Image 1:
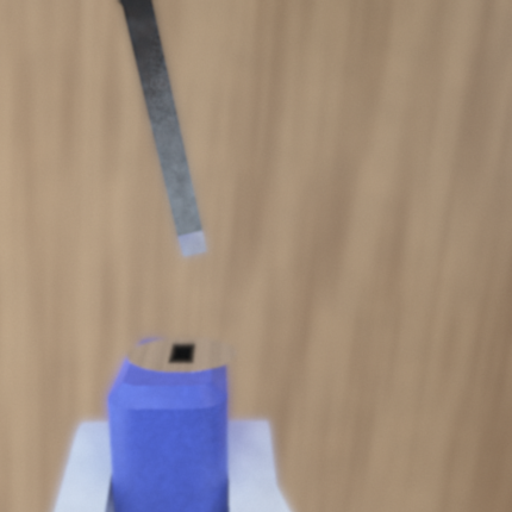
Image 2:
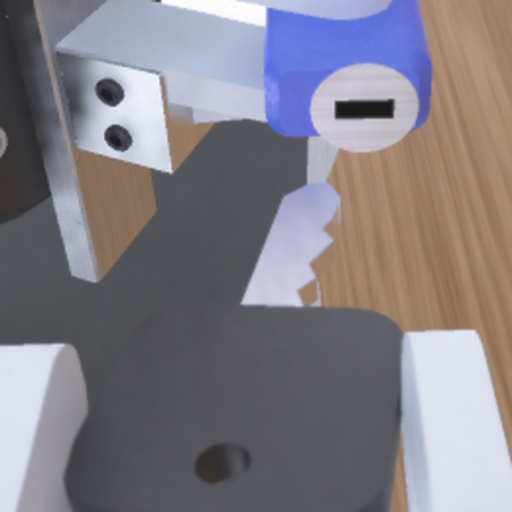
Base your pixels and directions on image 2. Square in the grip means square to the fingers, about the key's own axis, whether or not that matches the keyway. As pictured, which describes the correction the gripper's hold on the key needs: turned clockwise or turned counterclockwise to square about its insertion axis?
It needs to be turned clockwise.
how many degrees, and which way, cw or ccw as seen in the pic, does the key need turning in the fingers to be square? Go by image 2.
3° cw
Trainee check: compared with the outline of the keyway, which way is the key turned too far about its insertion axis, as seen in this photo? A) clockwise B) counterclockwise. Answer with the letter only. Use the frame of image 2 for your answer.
B
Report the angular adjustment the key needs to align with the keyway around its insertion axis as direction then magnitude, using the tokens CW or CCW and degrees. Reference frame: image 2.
CW 4
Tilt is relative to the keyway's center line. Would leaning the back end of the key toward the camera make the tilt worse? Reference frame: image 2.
Yes
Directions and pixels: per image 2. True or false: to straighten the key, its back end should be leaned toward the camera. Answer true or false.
false
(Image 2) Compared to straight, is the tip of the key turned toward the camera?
No
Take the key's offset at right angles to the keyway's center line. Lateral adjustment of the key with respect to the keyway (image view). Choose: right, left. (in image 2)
Right
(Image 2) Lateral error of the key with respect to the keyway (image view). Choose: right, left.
Left
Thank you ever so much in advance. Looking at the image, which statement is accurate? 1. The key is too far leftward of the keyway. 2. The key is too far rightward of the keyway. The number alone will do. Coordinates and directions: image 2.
1
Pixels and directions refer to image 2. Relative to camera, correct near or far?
Near
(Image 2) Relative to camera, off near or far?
Far
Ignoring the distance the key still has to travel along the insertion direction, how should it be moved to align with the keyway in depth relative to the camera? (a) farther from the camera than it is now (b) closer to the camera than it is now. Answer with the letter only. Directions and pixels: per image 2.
b
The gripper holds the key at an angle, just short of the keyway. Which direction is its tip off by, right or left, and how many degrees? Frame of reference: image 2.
Right, 10 degrees
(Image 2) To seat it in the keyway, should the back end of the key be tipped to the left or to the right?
right
